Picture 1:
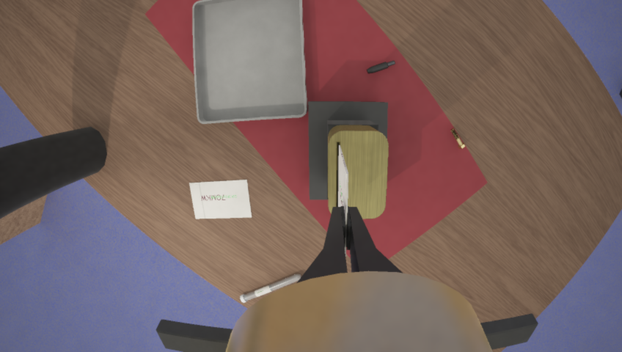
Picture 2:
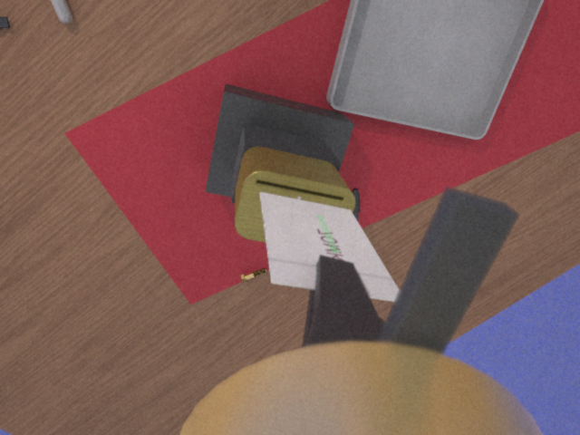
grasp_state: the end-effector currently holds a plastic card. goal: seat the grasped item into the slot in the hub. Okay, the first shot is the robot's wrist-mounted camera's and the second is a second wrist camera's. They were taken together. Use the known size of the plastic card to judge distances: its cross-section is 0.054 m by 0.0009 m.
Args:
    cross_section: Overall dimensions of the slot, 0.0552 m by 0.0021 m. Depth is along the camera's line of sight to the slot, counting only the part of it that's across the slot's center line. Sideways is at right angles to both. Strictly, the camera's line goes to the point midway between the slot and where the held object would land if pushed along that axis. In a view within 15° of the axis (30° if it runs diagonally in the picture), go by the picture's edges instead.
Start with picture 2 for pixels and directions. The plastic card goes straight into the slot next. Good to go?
Yes. It's lined up and straight, so slide it straight in.
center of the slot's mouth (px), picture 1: x=338, y=177
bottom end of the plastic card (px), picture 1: x=339, y=181
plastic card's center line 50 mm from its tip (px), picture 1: x=342, y=204
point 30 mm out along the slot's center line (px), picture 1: x=339, y=188
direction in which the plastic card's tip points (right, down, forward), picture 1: [0.05, -0.24, 0.97]
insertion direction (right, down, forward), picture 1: [0.05, -0.24, 0.97]
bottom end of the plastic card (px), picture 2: x=306, y=201
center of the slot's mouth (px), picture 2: x=301, y=191
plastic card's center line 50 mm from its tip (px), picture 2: x=323, y=245
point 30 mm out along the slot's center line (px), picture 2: x=309, y=212
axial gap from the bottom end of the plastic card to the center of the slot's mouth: 16 mm
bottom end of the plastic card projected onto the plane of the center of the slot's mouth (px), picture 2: x=302, y=191
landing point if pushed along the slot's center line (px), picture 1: x=338, y=176
